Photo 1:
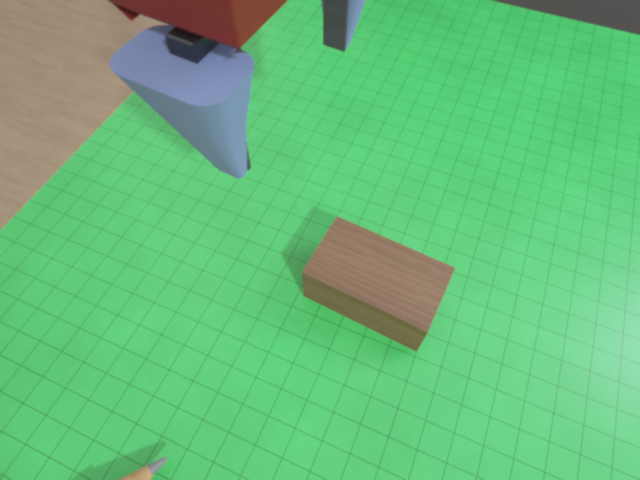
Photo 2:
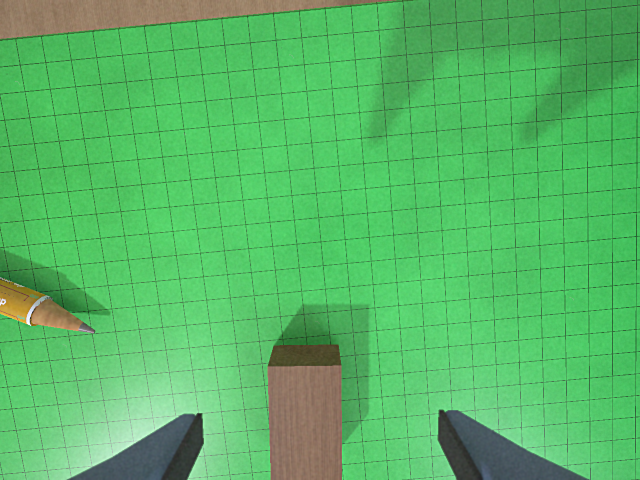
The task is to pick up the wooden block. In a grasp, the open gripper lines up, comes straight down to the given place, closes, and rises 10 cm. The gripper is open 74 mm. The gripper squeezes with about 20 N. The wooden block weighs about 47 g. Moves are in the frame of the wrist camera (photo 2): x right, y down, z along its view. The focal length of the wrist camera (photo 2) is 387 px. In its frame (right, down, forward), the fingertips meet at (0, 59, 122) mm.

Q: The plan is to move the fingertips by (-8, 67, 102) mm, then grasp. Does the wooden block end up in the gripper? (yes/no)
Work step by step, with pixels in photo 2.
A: Open fingertips: (242, 456) and (370, 455)
Their height above the table: 17 mm
Way in: clear.
The fingers overlap it by 12 mm from their tips.
Width at the pads: 38 mm
Once gripped, the pads press on it head-on.
Weight: about 47 g
Center of mass: (306, 411), 26 mm horizontally from the middle of where it's gripped
The pads can hold that.
Answer: yes

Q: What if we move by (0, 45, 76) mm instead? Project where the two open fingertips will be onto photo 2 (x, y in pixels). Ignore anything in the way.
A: (248, 443) and (392, 441)

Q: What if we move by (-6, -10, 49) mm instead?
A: (224, 350) and (391, 348)

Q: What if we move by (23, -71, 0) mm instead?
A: (277, 201) and (511, 199)

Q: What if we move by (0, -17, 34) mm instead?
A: (229, 344) and (411, 341)

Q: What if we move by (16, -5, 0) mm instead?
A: (254, 411) and (488, 408)

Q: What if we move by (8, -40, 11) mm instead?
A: (237, 295) and (451, 292)
